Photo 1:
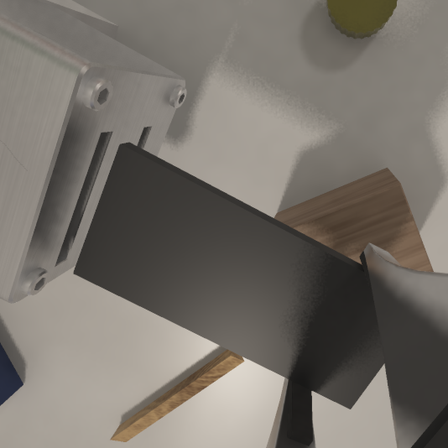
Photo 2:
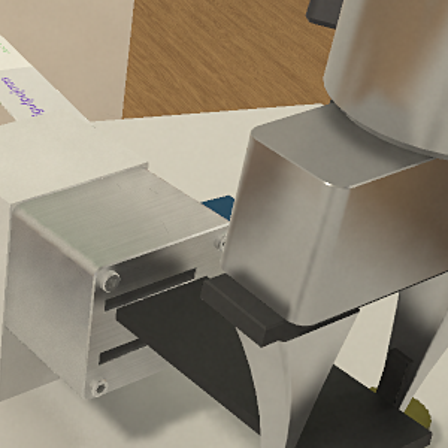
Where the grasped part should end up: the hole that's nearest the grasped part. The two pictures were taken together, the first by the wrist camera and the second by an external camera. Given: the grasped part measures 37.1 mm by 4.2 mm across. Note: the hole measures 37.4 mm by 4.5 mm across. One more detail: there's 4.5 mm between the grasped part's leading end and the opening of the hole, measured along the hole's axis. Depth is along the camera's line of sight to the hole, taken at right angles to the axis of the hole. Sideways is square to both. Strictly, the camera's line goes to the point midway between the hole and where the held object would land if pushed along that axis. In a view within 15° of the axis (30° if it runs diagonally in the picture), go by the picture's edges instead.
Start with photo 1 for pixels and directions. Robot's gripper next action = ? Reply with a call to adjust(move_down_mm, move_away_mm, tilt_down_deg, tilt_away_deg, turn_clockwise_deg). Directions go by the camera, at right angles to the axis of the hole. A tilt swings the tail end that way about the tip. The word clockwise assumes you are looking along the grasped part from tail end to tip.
adjust(0.0, 0.0, 0, 0, 0)
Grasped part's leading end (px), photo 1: [99, 210]
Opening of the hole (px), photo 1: [82, 201]
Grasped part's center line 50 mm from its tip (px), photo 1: [279, 301]
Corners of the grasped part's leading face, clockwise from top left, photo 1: [119, 143], [128, 141], [82, 266], [72, 273]
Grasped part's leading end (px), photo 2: [161, 297]
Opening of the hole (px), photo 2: [151, 289]
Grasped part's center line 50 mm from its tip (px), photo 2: [286, 390]
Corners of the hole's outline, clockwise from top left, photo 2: [105, 300], [196, 268], [194, 279], [104, 312]
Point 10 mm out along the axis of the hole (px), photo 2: [173, 306]
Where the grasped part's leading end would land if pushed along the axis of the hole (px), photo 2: [151, 289]
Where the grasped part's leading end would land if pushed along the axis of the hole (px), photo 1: [82, 201]
